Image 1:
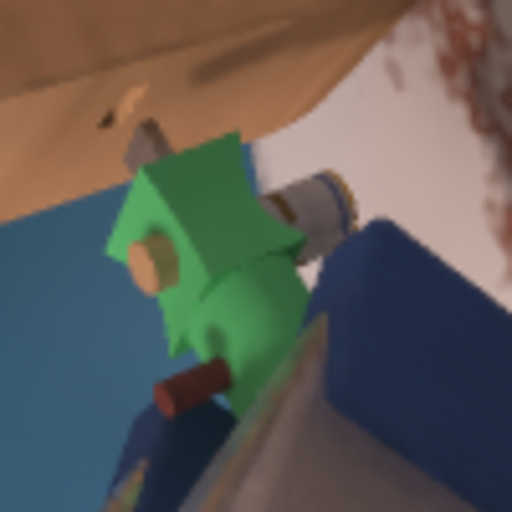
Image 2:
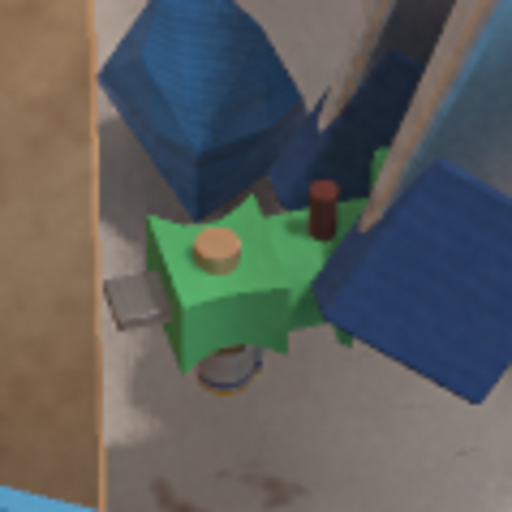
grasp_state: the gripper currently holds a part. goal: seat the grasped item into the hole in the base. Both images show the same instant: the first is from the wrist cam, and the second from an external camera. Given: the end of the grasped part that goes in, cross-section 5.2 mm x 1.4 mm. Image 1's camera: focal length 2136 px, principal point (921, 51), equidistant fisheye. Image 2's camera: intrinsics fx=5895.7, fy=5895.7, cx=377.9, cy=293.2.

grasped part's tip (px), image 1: (138, 139)
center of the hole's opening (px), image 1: (122, 108)
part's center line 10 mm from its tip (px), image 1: (208, 252)
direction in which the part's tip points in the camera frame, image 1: [-0.60, -0.77, 0.22]
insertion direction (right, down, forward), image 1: [-0.53, -0.84, 0.14]
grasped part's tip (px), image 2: (110, 305)
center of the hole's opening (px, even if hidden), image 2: (80, 308)
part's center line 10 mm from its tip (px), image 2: (225, 283)
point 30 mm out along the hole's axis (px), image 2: (432, 275)
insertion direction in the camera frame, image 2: [-0.99, 0.09, -0.13]
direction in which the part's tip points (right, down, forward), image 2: [-0.96, 0.18, -0.23]
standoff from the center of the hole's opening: 2.6 mm
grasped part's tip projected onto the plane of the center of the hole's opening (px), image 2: (80, 308)
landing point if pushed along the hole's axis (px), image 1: (122, 108)

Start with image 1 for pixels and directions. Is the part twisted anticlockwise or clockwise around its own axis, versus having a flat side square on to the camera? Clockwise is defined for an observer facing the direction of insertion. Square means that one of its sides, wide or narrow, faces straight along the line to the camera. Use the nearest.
clockwise

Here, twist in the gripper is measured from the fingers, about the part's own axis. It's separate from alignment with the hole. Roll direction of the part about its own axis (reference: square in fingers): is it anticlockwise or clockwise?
anticlockwise

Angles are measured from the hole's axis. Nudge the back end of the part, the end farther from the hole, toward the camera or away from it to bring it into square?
Away from it

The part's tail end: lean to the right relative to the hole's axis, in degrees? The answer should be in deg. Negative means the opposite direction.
4

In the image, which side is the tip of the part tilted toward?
Left
